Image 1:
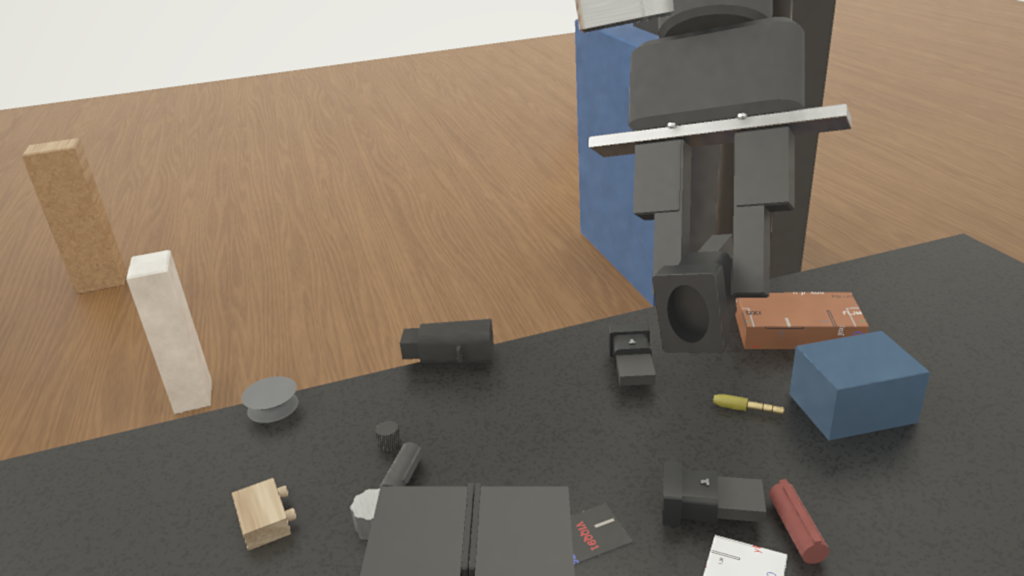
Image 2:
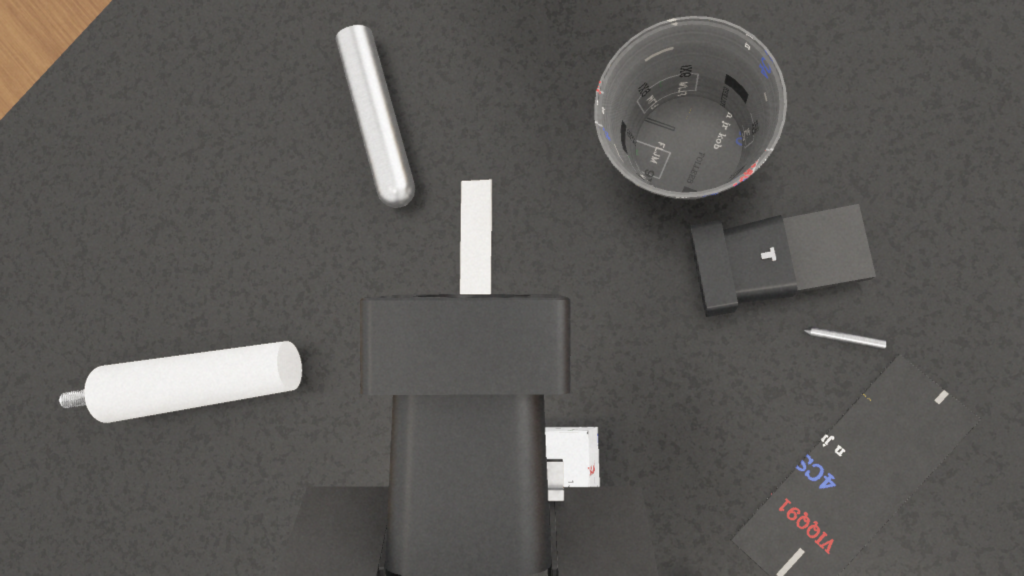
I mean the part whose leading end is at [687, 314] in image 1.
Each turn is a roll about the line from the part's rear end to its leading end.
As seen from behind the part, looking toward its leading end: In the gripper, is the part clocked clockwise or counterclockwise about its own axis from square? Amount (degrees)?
0°
